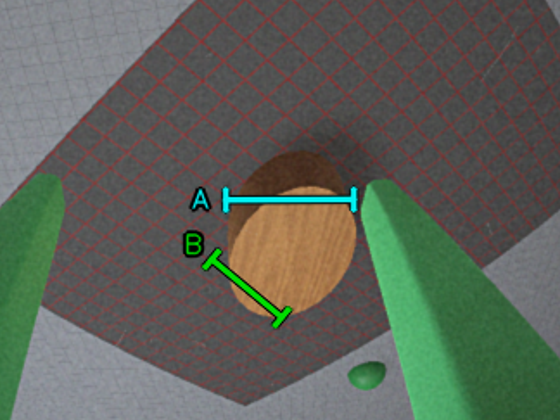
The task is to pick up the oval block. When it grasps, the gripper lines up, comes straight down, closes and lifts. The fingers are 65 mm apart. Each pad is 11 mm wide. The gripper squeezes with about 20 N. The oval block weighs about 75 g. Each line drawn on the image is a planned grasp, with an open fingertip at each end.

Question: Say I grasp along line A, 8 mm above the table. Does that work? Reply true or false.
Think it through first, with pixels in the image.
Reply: Open fingertips: (225, 200) and (353, 199)
Way in: clear.
The fingers overlap it by 20 mm from their tips.
Width at the pads: 57 mm
Once gripped, the pads press on it about 15° from head-on.
Weight: about 75 g
Center of mass: (288, 240), 22 mm horizontally from the middle of where it's gripped
The pads can hold that.
Answer: true
